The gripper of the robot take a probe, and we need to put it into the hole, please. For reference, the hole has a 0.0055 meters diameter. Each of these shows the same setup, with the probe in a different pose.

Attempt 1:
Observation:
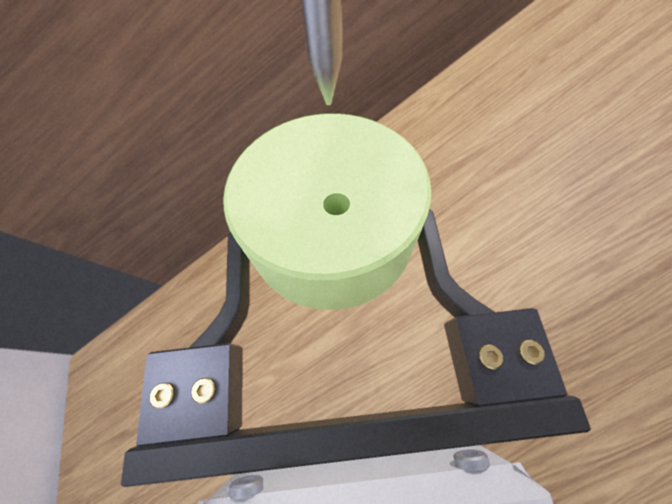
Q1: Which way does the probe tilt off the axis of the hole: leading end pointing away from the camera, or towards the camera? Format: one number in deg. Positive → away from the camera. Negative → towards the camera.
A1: 0
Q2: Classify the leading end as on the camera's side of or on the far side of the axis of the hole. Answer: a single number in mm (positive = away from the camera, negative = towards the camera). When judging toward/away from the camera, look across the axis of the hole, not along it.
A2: 0
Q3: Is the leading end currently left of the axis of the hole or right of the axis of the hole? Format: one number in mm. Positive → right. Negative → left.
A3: 0
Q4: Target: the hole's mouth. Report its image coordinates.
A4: (336, 204)
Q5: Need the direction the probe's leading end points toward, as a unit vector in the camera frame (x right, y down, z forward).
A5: [0.05, 0.45, 0.89]

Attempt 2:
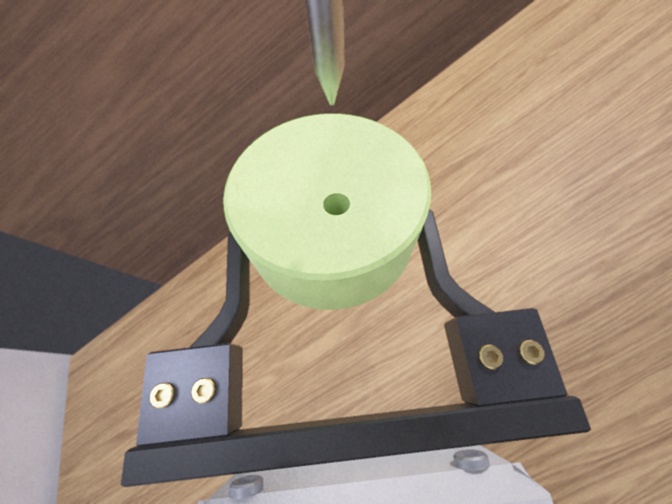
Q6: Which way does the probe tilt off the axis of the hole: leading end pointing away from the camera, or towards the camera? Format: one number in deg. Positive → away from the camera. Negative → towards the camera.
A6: 6
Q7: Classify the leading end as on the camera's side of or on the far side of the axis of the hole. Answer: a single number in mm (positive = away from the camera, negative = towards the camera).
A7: 4
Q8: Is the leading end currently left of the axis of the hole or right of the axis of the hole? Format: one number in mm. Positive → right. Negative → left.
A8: 0
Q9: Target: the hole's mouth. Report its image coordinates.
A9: (336, 204)
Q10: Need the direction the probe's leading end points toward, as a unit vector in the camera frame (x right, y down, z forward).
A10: [0.05, 0.35, 0.93]

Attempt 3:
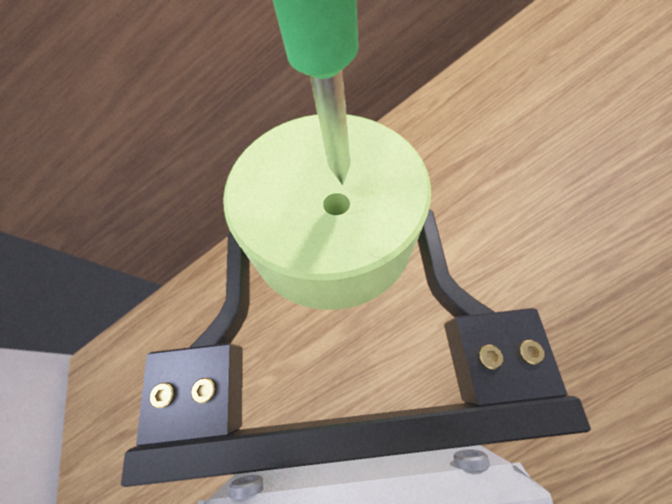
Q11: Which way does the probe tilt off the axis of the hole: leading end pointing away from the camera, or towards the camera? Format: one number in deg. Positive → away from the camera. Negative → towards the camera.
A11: 4
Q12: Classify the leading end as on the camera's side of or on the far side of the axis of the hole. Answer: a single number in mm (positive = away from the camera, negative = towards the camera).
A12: 3
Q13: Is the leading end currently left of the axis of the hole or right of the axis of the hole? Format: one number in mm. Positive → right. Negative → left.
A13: 1
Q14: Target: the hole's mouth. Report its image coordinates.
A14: (336, 204)
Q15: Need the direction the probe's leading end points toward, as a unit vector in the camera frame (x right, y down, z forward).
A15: [0.11, 0.39, 0.91]

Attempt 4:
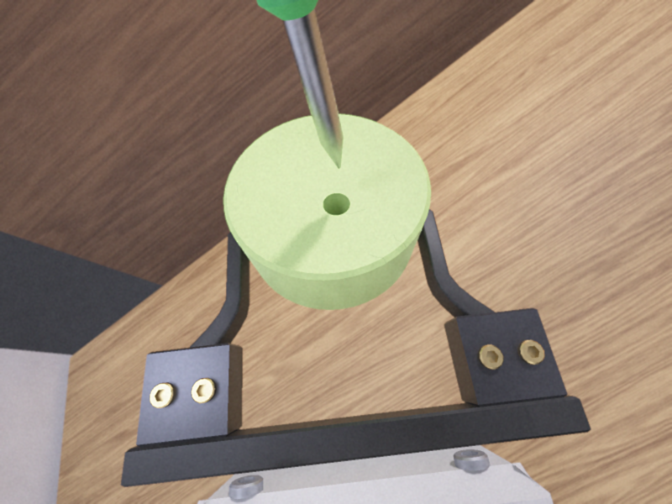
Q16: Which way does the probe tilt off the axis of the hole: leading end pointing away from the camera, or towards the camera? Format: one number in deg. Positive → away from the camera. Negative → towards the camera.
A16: -7
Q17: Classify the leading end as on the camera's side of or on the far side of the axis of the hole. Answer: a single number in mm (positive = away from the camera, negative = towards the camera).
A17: 3
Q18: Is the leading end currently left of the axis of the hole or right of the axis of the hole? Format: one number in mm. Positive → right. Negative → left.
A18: 1
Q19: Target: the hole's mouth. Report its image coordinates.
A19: (336, 204)
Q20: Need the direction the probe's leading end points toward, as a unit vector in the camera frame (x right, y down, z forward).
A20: [0.22, 0.55, 0.81]

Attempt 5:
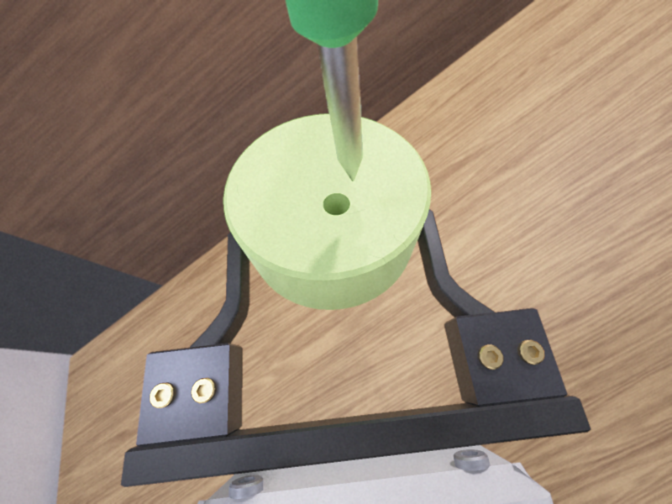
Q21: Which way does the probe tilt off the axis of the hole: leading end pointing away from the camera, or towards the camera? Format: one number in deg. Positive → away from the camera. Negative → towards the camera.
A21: 4
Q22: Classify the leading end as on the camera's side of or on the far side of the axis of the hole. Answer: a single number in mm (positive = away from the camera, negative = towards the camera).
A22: -1
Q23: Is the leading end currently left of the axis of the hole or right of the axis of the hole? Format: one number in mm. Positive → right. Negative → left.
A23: 3
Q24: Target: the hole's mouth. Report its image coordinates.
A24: (336, 204)
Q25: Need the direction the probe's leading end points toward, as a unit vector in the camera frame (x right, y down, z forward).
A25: [0.12, 0.39, 0.91]

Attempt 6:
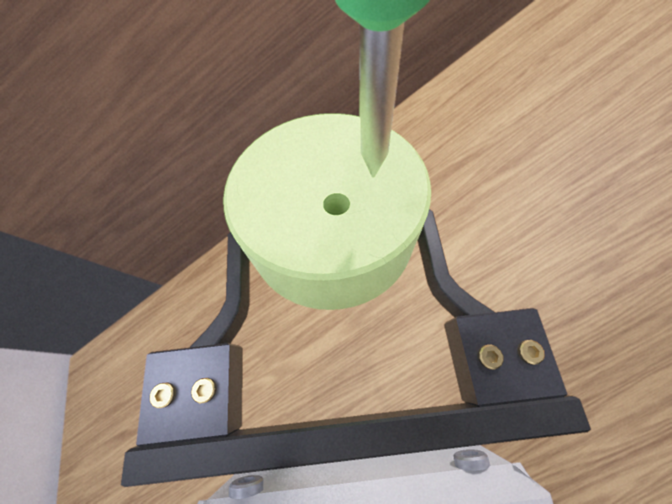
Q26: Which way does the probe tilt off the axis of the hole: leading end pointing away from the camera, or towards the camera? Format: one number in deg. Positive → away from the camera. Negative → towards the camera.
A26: 5
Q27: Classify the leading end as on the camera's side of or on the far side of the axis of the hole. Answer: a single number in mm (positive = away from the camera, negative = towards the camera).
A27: -2
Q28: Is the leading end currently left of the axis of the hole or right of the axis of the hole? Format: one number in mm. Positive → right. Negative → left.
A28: 7
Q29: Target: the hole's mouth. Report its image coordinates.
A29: (336, 204)
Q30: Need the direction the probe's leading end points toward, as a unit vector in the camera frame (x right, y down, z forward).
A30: [0.08, 0.37, 0.93]

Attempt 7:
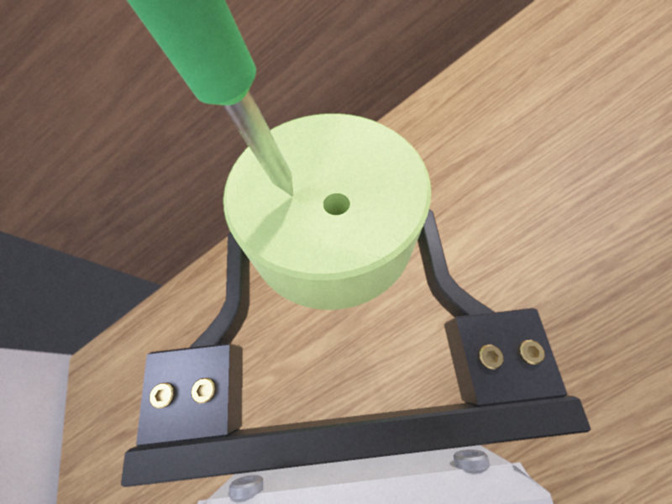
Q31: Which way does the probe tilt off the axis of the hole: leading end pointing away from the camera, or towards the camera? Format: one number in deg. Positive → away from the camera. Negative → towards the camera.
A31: 2
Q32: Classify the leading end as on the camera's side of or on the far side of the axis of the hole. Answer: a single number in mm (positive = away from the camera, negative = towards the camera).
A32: 4
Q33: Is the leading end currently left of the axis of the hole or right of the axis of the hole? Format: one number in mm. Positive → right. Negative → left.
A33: -8
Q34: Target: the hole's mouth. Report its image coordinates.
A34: (336, 204)
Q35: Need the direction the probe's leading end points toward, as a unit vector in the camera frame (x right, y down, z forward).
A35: [0.19, 0.38, 0.90]
